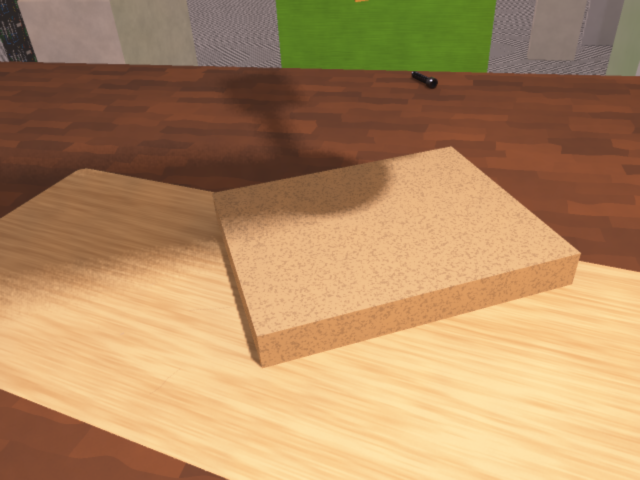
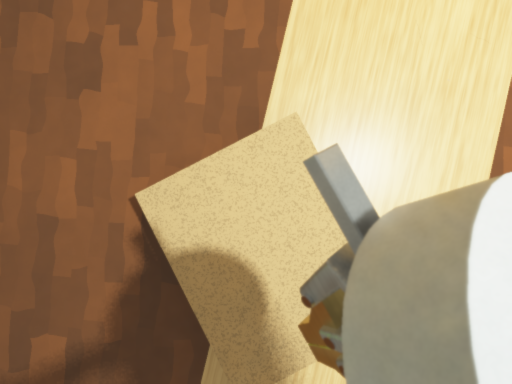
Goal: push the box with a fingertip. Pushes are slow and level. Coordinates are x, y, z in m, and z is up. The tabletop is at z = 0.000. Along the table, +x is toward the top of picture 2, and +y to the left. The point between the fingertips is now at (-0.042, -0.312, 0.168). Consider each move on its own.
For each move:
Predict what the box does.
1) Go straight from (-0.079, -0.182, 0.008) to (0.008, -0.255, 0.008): It slides, and turns clockwise by about 30° (seen from above).
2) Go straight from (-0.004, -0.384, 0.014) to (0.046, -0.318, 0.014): It slides, and turns counterclockwise by about 15° (seen from above).
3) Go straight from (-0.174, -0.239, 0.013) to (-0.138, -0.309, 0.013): It slides, and turns counterclockwise by about 20° (seen from above).
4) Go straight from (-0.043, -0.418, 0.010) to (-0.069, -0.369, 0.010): It slides, and turns clockwise by about 10° (seen from above).
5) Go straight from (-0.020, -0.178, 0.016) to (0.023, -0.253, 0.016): It slides, and turns clockwise by about 30° (seen from above).
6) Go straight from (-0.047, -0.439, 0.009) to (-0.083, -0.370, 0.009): It slides, and turns clockwise by about 15° (seen from above).
